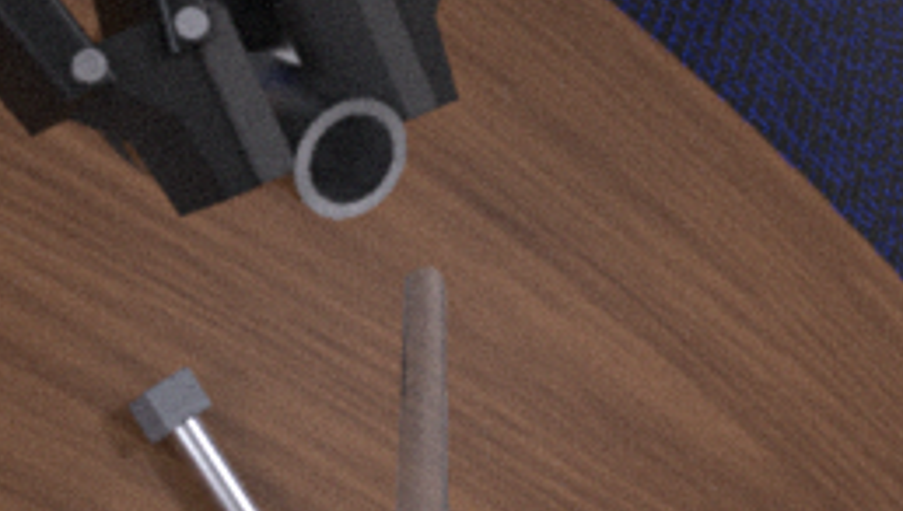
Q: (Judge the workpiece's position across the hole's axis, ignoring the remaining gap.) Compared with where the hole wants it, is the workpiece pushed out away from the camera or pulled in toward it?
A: Pushed out
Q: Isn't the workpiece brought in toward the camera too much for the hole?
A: No
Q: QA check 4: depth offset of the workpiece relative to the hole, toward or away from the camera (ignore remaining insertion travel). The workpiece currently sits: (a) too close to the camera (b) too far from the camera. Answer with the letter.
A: b
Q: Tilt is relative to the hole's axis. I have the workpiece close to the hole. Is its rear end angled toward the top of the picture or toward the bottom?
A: Bottom
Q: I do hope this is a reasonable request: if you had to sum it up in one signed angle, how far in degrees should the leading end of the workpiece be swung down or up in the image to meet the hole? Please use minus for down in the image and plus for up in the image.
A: -25°
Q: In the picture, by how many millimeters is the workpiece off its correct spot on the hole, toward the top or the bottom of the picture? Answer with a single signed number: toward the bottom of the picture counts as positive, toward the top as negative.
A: +9 mm
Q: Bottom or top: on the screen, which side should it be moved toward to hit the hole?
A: top
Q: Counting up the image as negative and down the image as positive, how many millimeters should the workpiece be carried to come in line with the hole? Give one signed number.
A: -9 mm
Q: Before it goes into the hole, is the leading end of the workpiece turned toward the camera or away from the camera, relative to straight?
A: away
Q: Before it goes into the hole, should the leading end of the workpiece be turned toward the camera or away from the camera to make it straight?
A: toward
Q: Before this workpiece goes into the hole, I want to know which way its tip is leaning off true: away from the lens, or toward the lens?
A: Away from the lens
